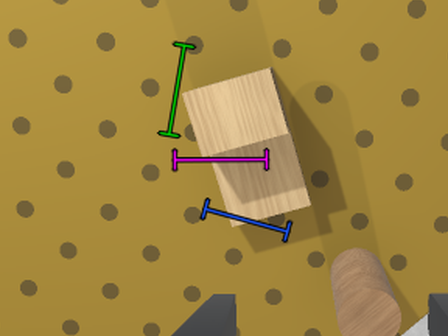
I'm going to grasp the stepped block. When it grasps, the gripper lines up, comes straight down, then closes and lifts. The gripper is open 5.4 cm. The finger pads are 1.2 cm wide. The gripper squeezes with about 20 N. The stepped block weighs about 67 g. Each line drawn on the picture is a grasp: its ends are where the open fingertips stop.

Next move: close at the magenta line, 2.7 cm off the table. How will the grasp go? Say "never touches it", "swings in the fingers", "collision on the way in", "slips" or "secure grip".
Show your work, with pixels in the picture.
Open fingertips: (174, 159) and (266, 159)
Way in: clear.
The fingers overlap it by 1.1 cm from their tips.
They meet a corner or a slope.
That's too steep for friction to hold.
Answer: slips
